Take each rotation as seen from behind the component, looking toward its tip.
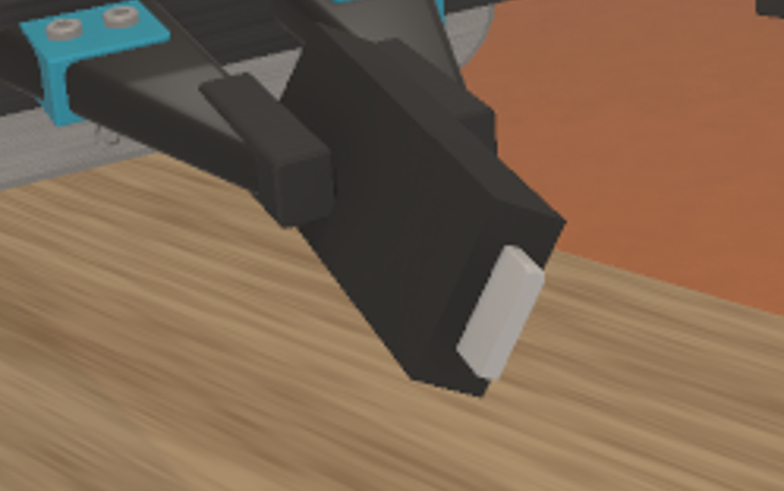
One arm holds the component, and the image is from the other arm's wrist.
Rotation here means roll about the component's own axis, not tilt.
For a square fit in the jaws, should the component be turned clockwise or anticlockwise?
clockwise
